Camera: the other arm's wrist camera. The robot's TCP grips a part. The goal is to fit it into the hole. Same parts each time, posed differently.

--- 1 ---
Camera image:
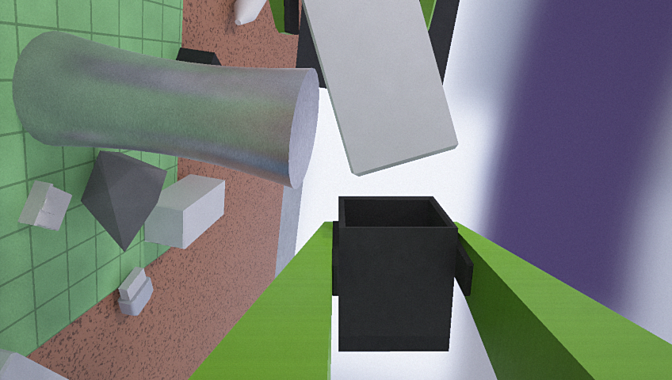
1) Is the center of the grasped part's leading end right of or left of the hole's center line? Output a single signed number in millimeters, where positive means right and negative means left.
+2
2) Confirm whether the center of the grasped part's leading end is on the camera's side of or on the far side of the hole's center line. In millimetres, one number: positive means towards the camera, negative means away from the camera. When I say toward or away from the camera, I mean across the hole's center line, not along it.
+2
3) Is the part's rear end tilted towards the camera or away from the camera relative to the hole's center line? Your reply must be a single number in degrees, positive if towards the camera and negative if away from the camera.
-9.7

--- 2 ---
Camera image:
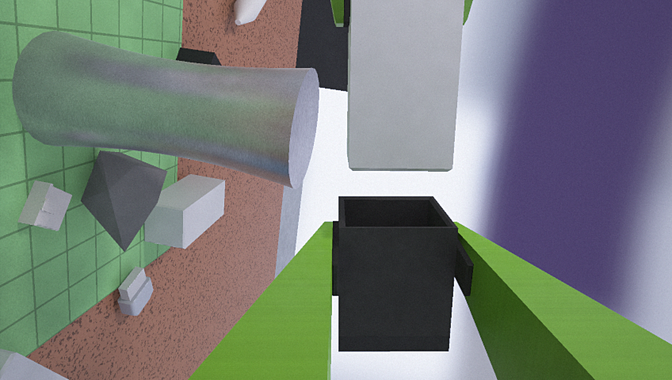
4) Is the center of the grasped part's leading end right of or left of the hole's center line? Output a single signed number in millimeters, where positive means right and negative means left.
0
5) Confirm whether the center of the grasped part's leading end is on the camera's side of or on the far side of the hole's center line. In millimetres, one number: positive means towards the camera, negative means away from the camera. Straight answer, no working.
-4
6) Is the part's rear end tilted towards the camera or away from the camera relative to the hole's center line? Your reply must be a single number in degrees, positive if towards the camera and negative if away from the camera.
-1.9

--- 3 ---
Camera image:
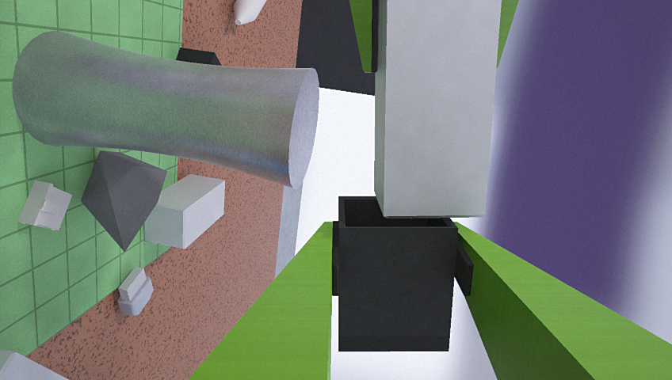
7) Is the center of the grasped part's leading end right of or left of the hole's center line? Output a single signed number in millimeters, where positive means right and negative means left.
+12
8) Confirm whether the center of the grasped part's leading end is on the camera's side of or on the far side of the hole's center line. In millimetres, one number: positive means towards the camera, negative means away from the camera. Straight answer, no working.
-5
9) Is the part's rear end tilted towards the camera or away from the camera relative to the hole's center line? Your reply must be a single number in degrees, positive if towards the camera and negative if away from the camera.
-0.4
